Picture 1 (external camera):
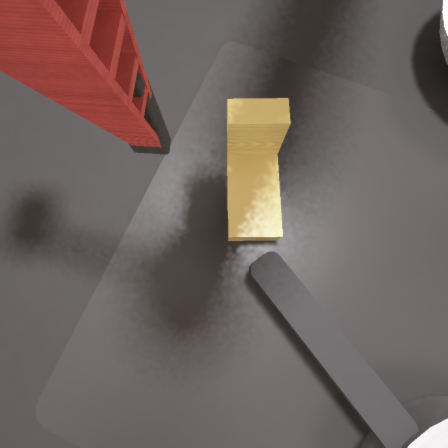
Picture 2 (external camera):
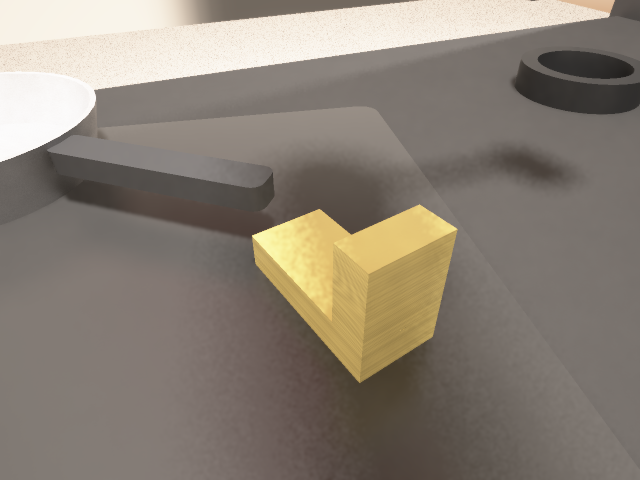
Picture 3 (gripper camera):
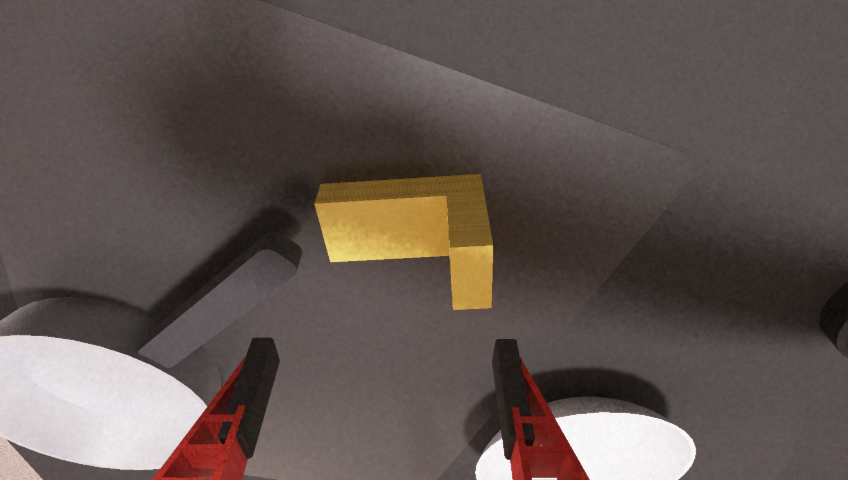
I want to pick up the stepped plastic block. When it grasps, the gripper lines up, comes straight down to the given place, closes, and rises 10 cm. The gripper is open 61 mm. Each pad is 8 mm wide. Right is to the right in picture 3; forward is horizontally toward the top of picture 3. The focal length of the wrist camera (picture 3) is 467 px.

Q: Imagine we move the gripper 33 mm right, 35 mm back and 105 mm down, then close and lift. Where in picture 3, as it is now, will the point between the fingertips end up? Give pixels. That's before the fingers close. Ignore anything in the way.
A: (467, 222)

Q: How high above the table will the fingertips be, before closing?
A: 20 mm

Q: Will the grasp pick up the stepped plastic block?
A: Yes
